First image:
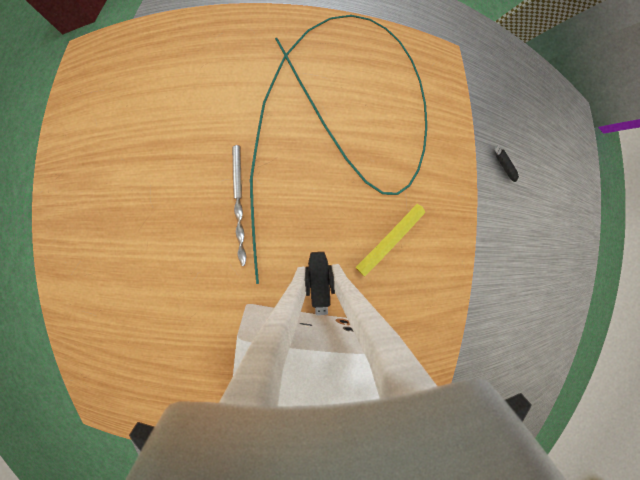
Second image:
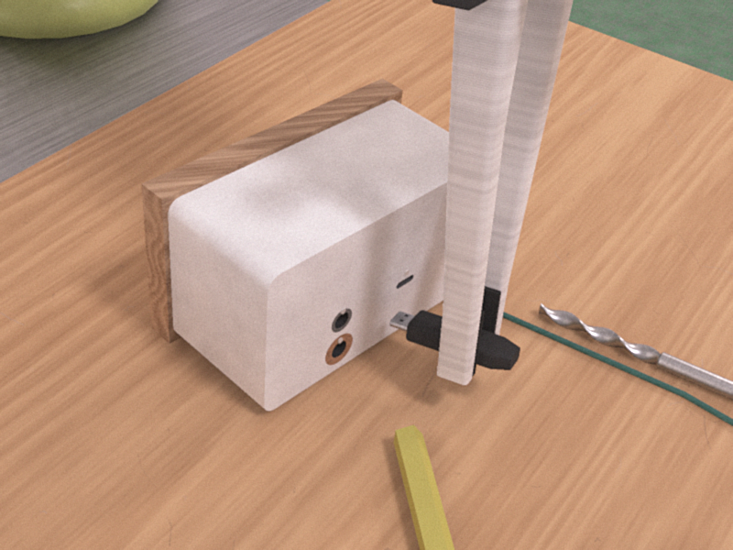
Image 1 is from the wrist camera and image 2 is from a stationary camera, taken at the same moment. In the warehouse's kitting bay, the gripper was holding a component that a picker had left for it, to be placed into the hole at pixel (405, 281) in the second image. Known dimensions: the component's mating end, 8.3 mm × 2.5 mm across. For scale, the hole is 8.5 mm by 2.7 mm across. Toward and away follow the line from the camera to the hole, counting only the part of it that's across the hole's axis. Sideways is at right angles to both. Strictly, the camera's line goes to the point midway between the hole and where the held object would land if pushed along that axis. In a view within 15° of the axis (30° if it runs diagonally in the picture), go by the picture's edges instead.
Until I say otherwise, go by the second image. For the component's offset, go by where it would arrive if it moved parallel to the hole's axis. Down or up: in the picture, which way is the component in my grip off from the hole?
down
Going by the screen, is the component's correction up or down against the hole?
The correction is up on the screen.
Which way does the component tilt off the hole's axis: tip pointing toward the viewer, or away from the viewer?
toward
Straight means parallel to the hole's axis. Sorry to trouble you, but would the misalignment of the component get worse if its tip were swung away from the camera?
No
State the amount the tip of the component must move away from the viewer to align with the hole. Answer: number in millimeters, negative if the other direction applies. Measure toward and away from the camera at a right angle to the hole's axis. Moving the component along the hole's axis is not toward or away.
+2.5
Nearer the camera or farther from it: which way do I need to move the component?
Farther from it.
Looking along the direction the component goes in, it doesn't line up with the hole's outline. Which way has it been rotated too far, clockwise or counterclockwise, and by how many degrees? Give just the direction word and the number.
clockwise 8
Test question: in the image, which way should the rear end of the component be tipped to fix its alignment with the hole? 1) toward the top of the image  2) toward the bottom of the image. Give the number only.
2
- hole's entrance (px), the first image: [305, 324]
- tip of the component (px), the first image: [322, 314]
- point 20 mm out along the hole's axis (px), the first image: [312, 295]
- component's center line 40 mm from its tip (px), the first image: [317, 256]
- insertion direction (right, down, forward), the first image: [-0.20, 0.98, 0.04]
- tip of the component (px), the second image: [394, 318]
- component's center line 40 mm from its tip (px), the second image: [507, 356]
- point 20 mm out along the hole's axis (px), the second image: [449, 313]
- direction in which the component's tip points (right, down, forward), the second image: [-0.88, -0.28, 0.37]
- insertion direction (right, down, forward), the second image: [-0.71, -0.50, 0.50]
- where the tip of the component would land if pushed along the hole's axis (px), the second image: [381, 308]
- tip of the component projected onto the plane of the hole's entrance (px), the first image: [320, 322]
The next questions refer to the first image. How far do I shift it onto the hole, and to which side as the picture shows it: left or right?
8.8 mm to the left
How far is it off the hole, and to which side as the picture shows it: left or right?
8.8 mm to the right
